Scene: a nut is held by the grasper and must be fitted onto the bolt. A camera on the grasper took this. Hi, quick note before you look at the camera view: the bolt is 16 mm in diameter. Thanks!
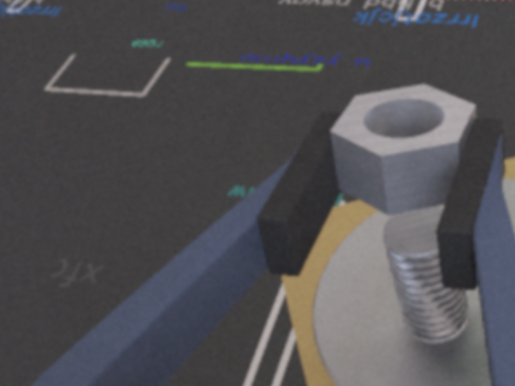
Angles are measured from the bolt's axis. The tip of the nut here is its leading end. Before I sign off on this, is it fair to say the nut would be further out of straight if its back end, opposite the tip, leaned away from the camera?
Yes
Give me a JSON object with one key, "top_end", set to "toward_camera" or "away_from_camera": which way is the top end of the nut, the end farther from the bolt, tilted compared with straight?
{"top_end": "away_from_camera"}
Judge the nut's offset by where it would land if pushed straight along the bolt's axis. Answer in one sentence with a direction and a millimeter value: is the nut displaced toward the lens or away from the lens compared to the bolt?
It is displaced 3.9 mm away from the lens.
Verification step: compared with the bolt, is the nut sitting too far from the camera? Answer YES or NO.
YES
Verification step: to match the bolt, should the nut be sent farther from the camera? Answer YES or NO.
NO
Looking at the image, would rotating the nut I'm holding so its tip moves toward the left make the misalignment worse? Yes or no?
Yes
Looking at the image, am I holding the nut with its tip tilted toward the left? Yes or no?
Yes
